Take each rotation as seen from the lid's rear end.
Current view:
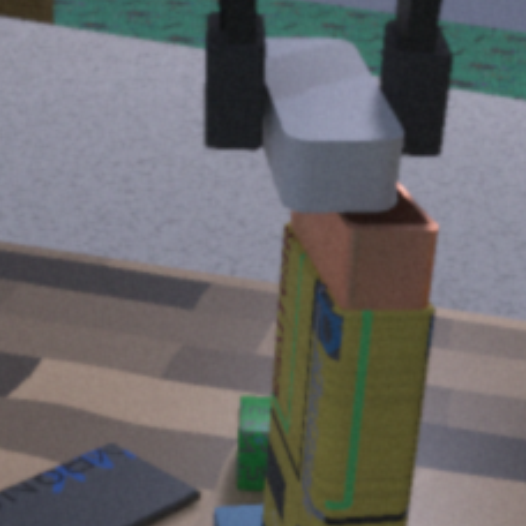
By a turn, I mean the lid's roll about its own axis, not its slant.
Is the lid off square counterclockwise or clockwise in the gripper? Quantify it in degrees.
counterclockwise, 6°
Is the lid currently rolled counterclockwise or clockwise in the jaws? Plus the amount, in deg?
counterclockwise, 6°
